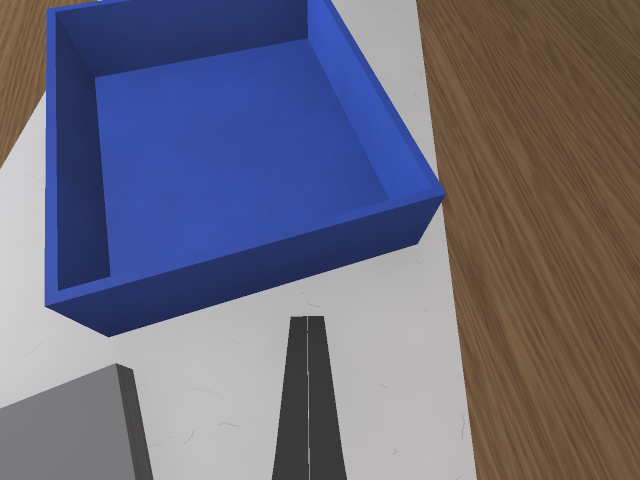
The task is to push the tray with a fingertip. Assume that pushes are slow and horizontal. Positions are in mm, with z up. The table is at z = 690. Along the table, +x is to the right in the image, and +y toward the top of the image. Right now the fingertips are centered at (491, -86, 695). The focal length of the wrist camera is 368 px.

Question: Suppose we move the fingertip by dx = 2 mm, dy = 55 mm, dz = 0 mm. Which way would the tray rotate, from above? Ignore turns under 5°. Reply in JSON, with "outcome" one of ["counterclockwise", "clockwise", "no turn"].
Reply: {"outcome": "counterclockwise"}

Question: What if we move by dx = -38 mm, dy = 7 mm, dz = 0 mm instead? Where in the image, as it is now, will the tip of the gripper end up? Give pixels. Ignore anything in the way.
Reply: (216, 307)
